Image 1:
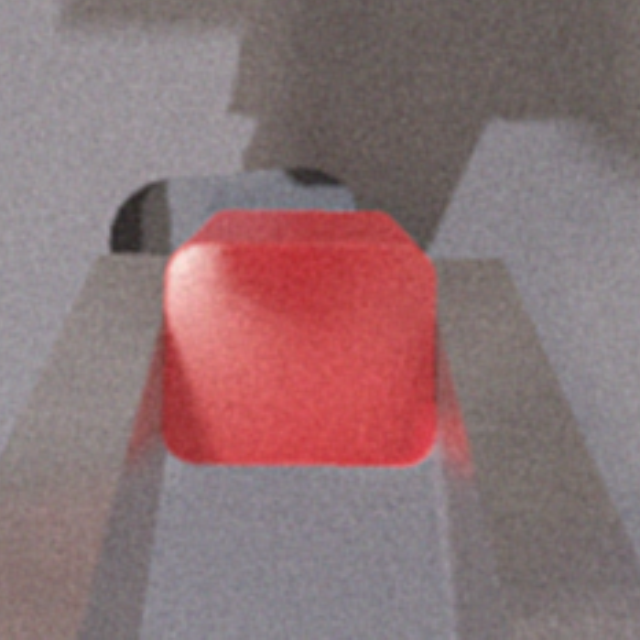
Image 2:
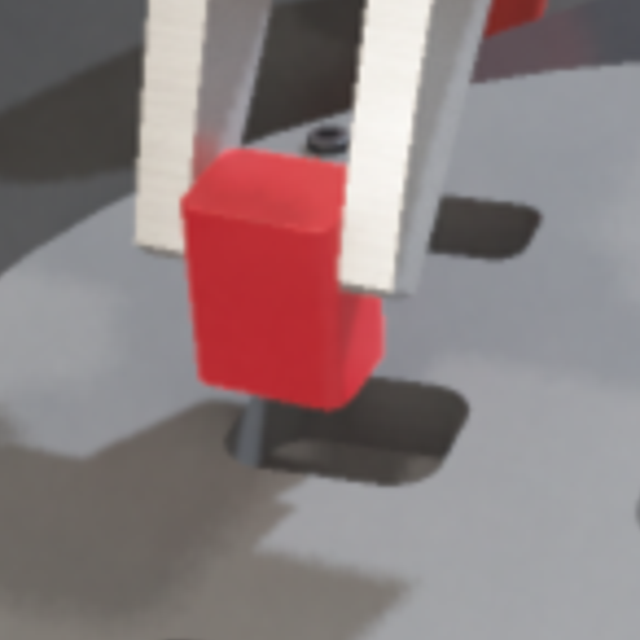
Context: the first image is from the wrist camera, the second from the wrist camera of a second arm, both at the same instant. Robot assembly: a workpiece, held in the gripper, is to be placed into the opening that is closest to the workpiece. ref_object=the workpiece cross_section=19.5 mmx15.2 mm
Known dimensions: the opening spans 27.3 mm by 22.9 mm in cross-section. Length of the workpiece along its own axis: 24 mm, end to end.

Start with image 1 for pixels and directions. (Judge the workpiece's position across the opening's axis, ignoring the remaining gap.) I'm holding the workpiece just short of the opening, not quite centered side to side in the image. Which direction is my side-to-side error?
Rightward.
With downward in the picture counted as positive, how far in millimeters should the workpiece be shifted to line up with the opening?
+0.8 mm
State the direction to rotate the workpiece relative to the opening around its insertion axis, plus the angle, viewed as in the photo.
counterclockwise, 5.6°
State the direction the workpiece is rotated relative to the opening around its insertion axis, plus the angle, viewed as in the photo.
clockwise, 5.6°
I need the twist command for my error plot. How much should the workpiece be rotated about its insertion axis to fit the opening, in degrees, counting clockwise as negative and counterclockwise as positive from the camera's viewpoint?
5.6°
